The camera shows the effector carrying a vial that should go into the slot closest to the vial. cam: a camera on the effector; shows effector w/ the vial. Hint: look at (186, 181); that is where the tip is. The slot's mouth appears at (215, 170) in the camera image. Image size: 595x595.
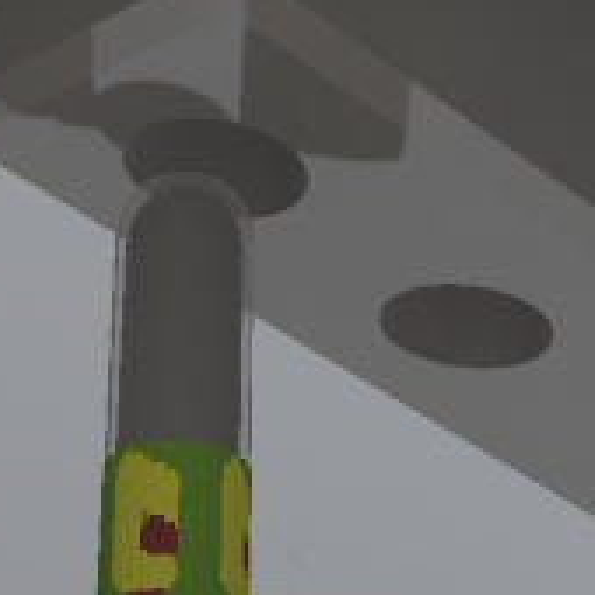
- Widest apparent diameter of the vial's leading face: 62 px
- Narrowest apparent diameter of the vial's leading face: 31 px
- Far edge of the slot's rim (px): (206, 216)
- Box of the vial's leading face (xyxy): [155, 165, 217, 196]
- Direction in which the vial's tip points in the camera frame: [0.03, -0.84, 0.54]
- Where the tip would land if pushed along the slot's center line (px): (193, 146)
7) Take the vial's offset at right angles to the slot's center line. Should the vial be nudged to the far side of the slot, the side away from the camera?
Yes
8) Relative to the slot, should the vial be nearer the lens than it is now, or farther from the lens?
Farther
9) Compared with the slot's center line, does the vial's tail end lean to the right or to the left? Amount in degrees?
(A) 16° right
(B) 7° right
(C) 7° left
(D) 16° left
B
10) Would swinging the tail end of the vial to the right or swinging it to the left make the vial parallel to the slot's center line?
Left
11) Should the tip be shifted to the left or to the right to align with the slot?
Right
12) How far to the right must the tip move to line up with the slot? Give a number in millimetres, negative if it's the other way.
1.6
